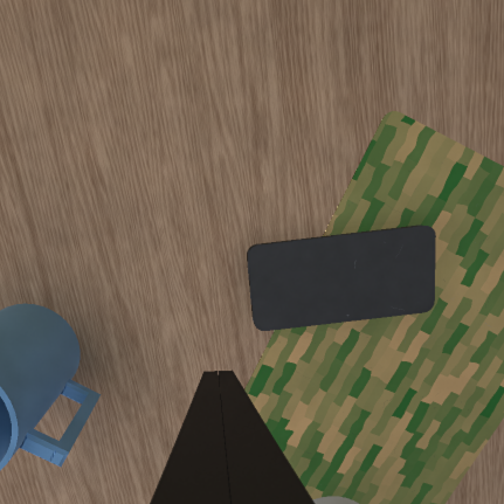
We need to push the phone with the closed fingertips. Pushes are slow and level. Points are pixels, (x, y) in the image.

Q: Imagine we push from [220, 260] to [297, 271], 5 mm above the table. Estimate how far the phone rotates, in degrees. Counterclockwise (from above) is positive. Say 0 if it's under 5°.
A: 0
